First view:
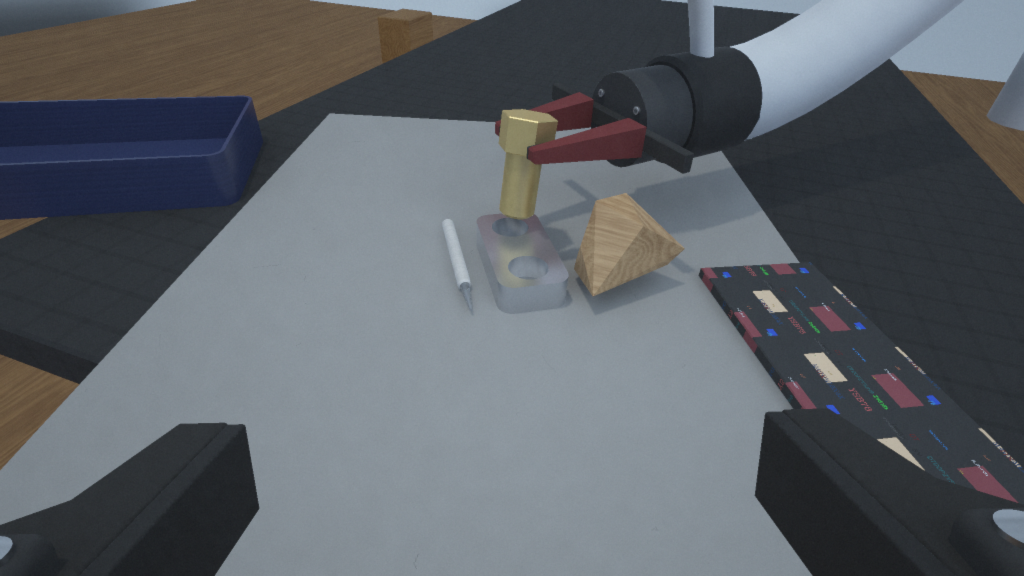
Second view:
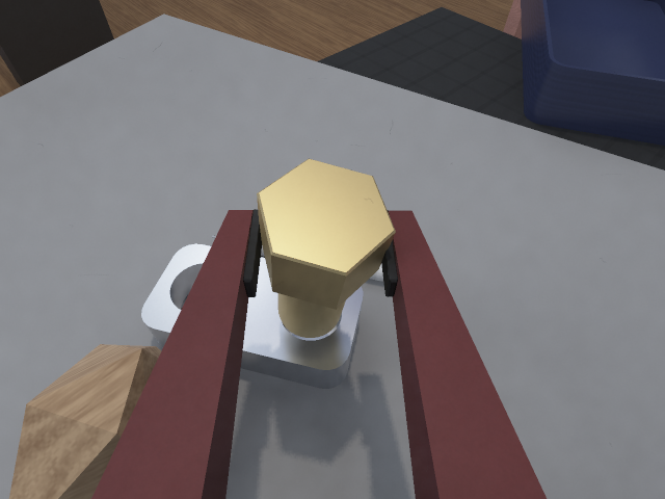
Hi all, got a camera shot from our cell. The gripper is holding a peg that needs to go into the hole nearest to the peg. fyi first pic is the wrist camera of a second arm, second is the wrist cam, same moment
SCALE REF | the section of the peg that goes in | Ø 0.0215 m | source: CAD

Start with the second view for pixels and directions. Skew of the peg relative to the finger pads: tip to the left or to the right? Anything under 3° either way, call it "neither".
Left
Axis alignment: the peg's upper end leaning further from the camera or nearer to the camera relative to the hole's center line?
Nearer
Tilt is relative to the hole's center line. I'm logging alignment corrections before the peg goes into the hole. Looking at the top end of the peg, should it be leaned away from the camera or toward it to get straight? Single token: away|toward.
away
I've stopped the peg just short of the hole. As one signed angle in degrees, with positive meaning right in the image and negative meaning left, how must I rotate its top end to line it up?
-4.5°
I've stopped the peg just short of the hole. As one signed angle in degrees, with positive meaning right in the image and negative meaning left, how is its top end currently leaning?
4.5°
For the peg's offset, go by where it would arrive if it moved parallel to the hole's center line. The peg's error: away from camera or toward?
Toward the camera.
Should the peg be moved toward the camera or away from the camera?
away from the camera
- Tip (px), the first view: (516, 213)
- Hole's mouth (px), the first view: (510, 226)
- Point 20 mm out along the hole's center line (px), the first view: (511, 197)
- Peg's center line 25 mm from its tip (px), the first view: (521, 173)
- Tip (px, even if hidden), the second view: (309, 309)
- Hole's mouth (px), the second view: (311, 312)
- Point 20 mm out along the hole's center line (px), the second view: (310, 281)
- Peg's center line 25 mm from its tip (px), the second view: (315, 277)
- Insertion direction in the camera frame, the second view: [-0.02, 0.61, 0.79]
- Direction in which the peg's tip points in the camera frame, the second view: [-0.11, 0.49, 0.86]
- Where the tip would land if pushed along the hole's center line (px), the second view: (310, 321)
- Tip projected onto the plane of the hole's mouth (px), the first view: (515, 225)
